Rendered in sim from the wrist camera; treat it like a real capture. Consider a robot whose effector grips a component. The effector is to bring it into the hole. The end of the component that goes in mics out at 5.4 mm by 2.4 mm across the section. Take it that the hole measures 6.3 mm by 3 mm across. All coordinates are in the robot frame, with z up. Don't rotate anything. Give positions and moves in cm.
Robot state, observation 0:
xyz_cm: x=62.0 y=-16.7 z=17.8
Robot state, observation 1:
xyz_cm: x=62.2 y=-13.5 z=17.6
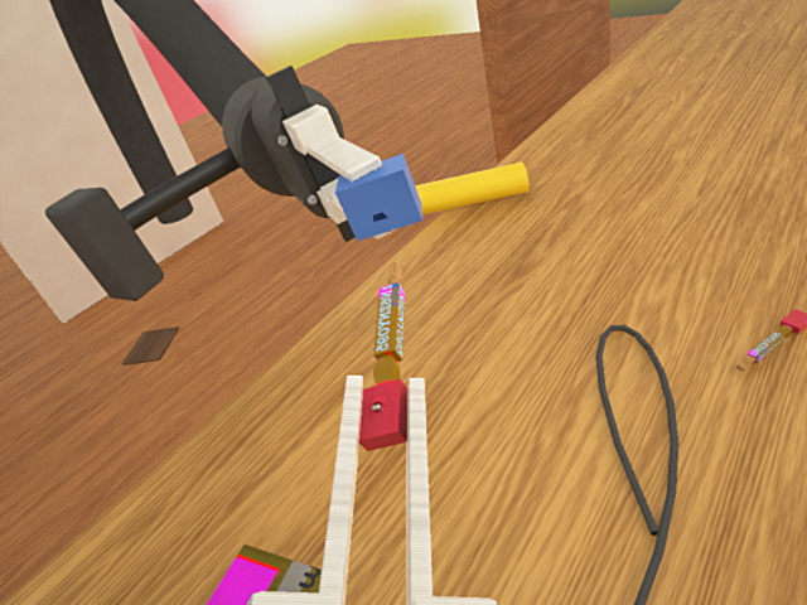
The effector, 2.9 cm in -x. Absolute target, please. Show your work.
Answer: Now at x=62.2 y=-13.5 z=17.6
Move by x=-2.9 y=0.0 z=0.0
x: 62.2 - 2.9 = 59.3
y: -13.5 + 0.0 = -13.5
z: 17.6 + 0.0 = 17.6
So: x=59.3 y=-13.5 z=17.6
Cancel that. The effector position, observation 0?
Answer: x=62.0 y=-16.7 z=17.8
